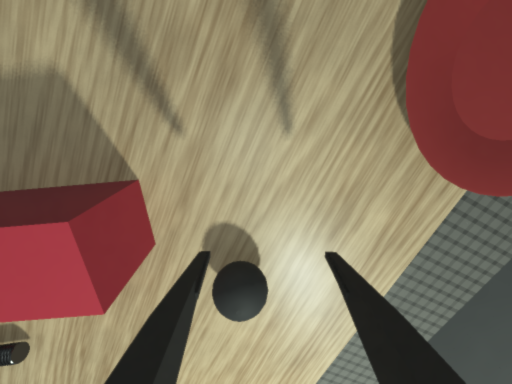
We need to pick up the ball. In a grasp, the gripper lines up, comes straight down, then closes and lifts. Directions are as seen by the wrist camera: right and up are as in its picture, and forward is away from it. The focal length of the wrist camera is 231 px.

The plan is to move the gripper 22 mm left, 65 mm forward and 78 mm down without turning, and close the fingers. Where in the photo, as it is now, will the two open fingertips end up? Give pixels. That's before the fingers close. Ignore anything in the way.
[200, 321] and [279, 321]

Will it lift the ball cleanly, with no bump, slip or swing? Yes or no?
No
